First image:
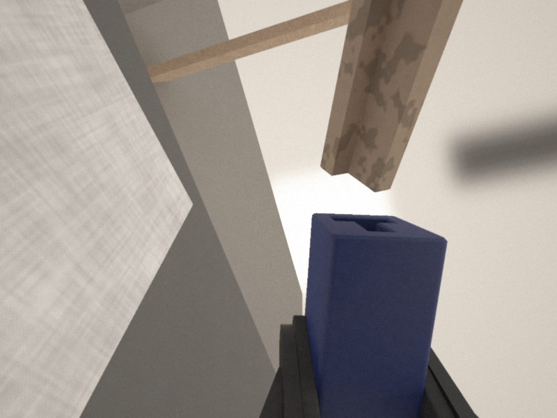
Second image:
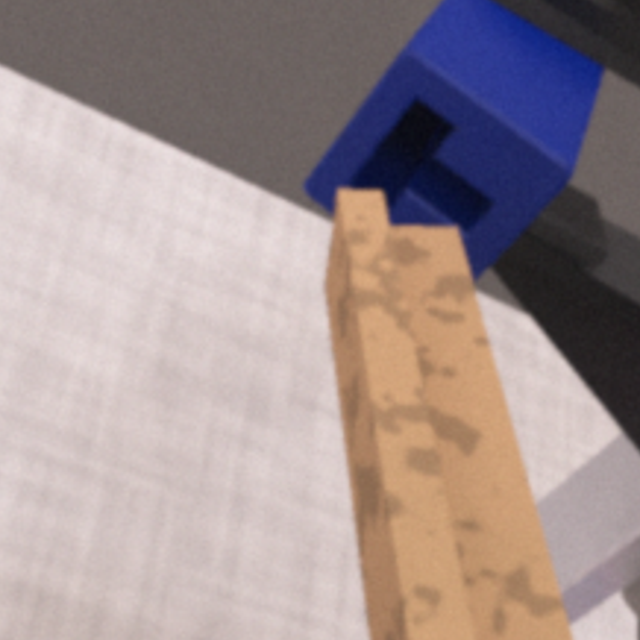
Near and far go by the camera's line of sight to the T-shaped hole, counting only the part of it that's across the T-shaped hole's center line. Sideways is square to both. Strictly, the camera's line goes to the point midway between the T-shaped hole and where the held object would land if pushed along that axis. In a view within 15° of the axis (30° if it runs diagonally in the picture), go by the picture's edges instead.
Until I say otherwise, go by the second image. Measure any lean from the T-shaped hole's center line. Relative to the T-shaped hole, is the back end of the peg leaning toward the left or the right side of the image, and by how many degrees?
Toward the right side, 25.4 degrees

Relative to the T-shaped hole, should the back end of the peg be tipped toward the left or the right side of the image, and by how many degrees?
Toward the left side, 25.4 degrees

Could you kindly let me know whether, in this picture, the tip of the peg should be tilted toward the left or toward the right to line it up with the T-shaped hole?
The tip should be tilted toward the right.

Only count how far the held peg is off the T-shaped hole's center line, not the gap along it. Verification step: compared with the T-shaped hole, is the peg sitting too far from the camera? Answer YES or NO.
YES

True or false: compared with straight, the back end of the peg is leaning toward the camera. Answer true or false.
false

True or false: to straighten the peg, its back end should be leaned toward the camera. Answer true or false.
true

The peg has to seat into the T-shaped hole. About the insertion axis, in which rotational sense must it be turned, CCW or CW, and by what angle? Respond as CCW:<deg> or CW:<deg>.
CW:25.5
